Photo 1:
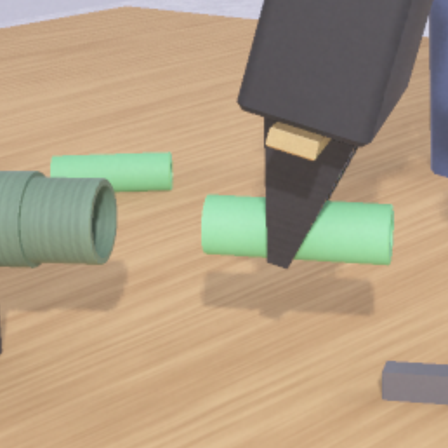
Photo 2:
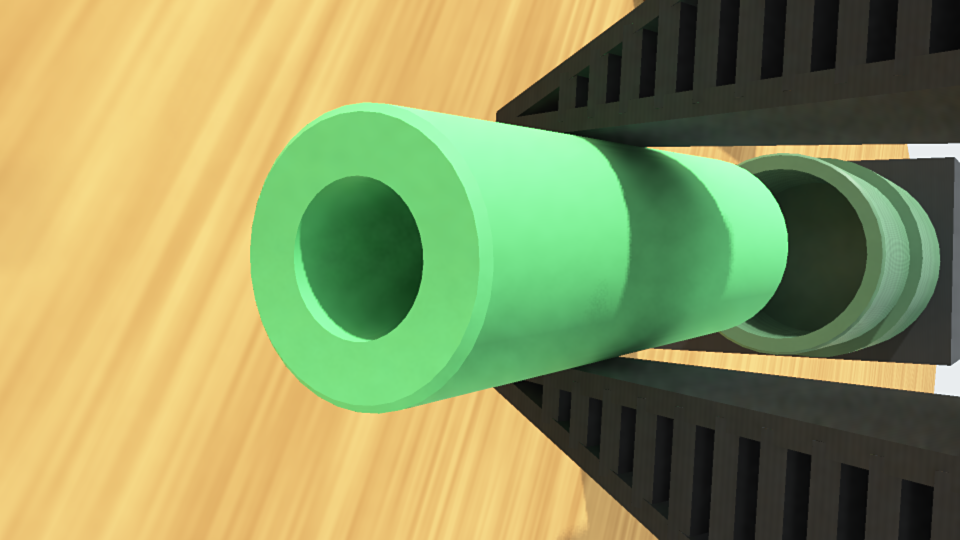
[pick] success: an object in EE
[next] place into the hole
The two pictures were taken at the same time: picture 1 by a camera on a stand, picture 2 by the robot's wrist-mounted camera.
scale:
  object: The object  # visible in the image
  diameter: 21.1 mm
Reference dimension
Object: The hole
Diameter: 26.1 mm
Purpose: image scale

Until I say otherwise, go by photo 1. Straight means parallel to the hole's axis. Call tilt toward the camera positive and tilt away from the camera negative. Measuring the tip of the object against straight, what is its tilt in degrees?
+3°
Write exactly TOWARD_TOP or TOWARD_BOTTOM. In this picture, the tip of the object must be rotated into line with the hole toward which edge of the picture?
TOWARD_BOTTOM
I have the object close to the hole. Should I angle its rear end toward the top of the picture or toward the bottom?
Top
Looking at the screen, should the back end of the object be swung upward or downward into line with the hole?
upward
